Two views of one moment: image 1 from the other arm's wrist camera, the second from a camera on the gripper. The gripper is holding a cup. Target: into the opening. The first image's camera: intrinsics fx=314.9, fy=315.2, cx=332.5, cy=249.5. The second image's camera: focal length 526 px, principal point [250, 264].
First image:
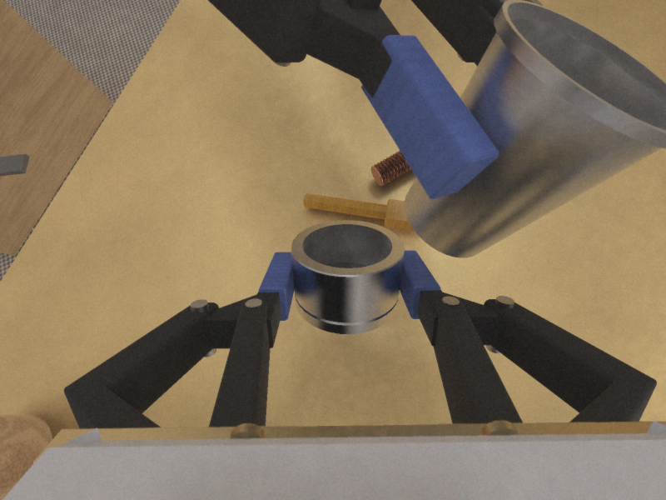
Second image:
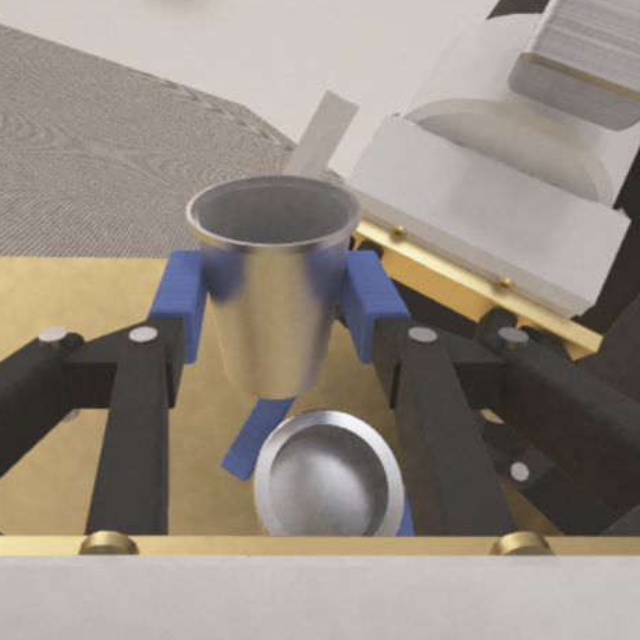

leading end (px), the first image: [445, 218]

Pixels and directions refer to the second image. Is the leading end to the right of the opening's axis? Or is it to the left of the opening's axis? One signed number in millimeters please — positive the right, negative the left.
-14.4

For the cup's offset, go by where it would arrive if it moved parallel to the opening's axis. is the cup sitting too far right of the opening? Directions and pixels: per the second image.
no
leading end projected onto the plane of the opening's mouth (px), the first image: [436, 267]

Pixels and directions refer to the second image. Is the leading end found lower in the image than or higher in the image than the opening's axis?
higher
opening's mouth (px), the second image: [328, 485]
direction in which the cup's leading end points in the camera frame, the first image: [-0.29, 0.51, 0.81]
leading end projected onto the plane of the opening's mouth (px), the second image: [272, 380]
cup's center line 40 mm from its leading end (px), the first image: [572, 89]
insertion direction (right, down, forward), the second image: [0.01, 0.47, 0.88]
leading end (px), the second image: [274, 363]
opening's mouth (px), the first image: [347, 243]

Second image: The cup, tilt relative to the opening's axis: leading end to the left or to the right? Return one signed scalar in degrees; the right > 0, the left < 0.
1.0

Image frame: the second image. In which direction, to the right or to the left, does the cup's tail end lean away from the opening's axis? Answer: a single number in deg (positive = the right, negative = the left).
-1.0

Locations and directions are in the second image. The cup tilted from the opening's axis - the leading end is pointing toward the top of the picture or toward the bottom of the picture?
down
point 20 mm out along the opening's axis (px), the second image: [338, 477]
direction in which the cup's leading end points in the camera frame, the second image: [0.03, 0.86, 0.50]
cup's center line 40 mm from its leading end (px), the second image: [273, 226]
